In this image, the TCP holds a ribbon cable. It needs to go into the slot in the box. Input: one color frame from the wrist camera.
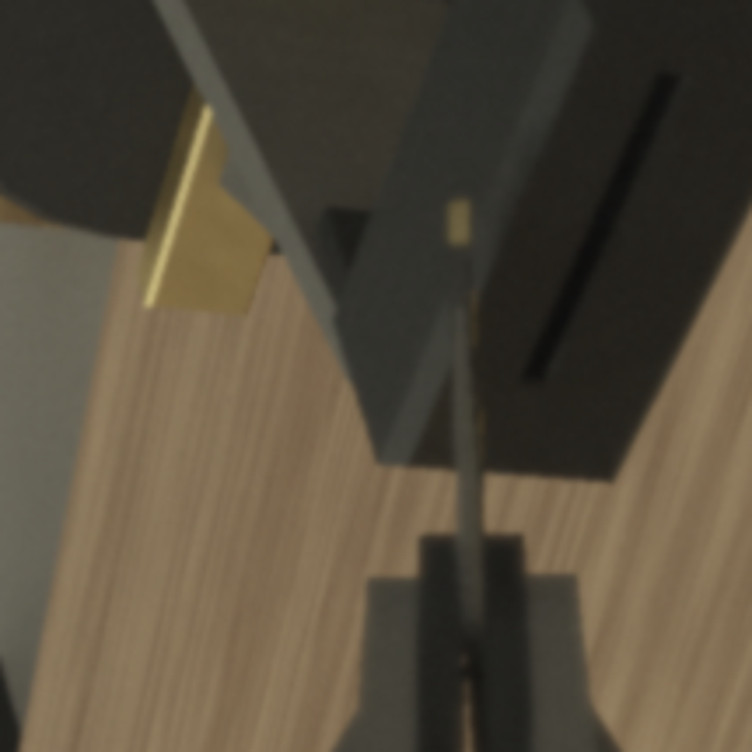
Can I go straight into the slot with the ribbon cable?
No. Tilt the ribbon cable's back end 11.5° right and 7.4° away from the camera, pivoting on its leading end. Twist it 21.6° clockwise, as seen from its back end. Move the ribbon cable 10.2 mm right and 4.0 mm towards the camera. Then slide it straight in.
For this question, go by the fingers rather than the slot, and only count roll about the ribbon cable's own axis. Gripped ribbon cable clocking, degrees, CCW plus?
+2.0°
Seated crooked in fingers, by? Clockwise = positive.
-2.0°
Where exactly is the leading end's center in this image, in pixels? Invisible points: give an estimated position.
(467, 355)
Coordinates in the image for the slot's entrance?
(599, 238)
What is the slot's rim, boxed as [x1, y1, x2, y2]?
[522, 75, 684, 384]
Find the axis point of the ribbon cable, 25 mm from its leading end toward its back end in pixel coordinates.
(473, 646)
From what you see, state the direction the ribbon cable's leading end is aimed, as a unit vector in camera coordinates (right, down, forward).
[-0.01, -0.69, 0.72]
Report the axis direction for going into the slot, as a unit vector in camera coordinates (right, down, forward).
[-0.24, -0.72, 0.66]
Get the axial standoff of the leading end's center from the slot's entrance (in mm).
1.1 mm
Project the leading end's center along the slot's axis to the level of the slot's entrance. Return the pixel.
(463, 344)
